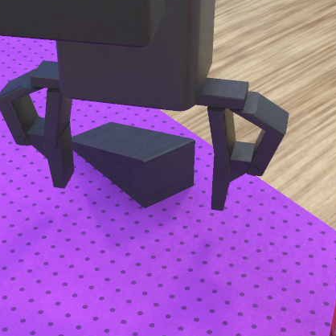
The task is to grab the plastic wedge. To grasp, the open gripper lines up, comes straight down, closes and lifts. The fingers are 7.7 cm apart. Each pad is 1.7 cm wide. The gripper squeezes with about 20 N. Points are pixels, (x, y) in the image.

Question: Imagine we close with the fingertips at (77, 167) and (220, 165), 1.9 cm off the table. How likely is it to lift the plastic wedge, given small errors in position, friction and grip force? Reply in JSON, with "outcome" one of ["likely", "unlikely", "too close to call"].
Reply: {"outcome": "too close to call"}
